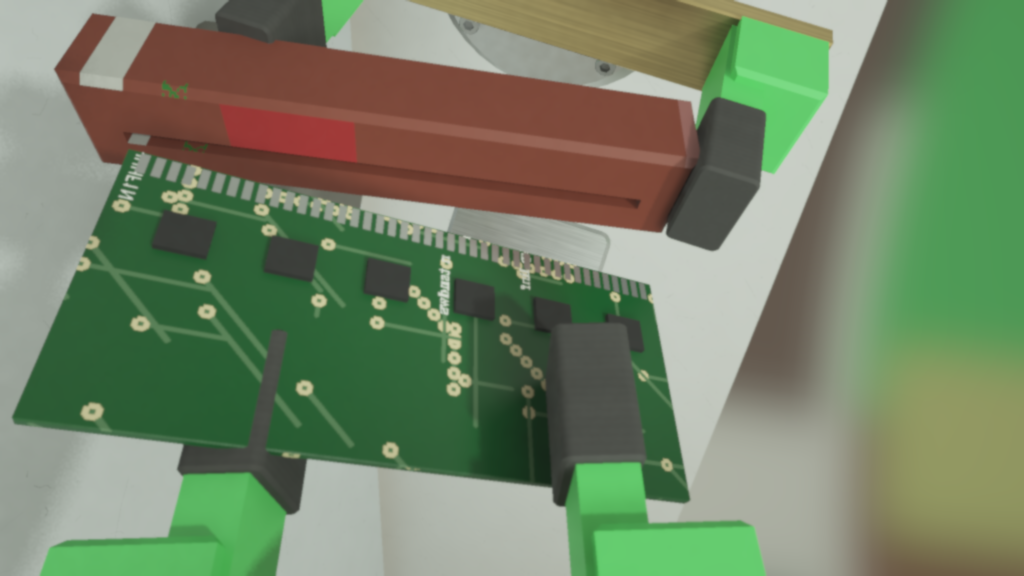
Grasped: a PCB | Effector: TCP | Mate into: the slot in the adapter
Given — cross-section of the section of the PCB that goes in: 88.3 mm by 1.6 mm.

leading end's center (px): (426, 228)
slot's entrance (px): (391, 172)
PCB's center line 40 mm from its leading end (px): (412, 462)
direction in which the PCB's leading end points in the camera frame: [-0.03, -0.82, 0.57]
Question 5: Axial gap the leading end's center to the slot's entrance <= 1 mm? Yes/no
no
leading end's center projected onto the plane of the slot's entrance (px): (433, 178)
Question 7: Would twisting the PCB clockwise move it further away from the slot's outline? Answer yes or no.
Yes
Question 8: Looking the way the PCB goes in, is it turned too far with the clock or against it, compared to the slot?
With it
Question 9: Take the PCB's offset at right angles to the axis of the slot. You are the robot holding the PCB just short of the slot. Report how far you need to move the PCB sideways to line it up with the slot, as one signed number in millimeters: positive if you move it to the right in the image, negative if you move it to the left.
-7.3 mm
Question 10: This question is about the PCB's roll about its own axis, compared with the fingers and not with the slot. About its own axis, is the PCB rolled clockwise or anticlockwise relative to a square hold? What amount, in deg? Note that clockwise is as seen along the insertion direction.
clockwise, 23.8°
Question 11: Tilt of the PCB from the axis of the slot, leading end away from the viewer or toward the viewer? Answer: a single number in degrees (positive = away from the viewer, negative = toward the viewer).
1.6
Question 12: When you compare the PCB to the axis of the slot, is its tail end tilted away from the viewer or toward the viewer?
toward
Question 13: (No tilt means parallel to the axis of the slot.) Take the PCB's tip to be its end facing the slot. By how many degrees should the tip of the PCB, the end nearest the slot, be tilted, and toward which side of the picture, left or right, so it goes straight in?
3.9° to the right
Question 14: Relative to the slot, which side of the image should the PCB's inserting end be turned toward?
Right
